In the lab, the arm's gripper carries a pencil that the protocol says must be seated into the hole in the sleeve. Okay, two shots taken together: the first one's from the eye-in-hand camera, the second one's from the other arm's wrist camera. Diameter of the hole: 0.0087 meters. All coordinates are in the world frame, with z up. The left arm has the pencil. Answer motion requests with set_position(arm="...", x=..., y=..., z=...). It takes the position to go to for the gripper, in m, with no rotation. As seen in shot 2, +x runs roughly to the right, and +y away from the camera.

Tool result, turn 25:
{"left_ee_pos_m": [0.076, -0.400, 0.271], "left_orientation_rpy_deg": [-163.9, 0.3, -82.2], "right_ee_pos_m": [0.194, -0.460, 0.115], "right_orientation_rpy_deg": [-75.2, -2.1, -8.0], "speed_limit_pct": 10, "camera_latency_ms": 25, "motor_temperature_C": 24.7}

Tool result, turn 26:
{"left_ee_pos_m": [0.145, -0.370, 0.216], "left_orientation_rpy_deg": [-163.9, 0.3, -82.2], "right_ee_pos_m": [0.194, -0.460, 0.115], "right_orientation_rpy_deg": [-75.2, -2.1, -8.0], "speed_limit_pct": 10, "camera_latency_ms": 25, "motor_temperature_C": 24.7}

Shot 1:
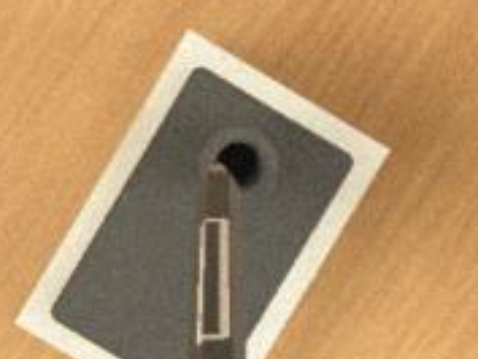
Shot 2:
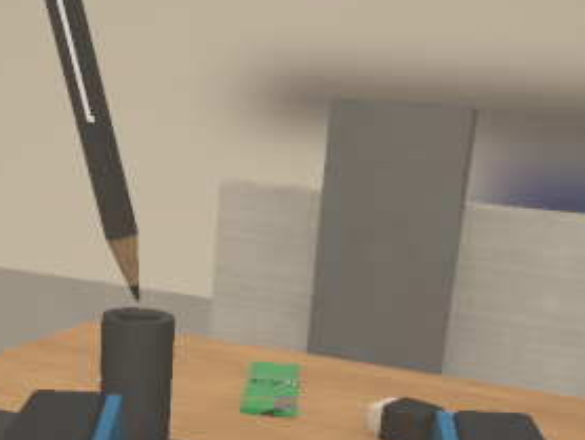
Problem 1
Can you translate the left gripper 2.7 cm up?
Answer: set_position(arm="left", x=0.145, y=-0.370, z=0.243)
